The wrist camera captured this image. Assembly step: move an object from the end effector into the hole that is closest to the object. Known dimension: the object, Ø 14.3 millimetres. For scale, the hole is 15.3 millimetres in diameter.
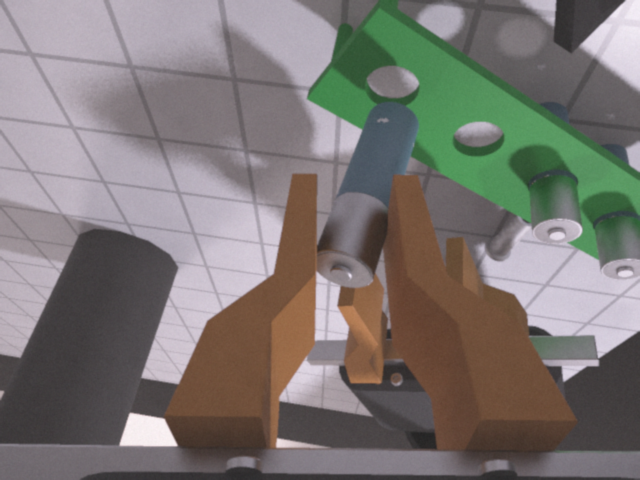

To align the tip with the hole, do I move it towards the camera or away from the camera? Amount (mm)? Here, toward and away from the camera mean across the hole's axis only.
towards, 2 mm
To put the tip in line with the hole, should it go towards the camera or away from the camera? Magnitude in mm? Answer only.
towards, 2 mm
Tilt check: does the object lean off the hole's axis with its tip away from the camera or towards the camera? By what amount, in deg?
away, 4 degrees
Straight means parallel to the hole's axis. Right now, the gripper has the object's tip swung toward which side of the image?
Right
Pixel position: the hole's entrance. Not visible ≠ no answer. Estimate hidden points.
(391, 88)
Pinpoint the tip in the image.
(393, 122)
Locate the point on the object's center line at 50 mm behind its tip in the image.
(341, 270)
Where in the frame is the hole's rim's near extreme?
(394, 66)
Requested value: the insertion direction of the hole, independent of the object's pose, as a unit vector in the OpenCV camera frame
[0.16, -0.84, 0.52]
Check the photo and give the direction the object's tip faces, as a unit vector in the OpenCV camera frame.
[0.30, -0.78, 0.55]
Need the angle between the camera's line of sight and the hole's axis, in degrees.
42 degrees
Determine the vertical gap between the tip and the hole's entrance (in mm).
11 mm
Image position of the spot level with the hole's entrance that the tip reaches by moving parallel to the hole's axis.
(396, 94)
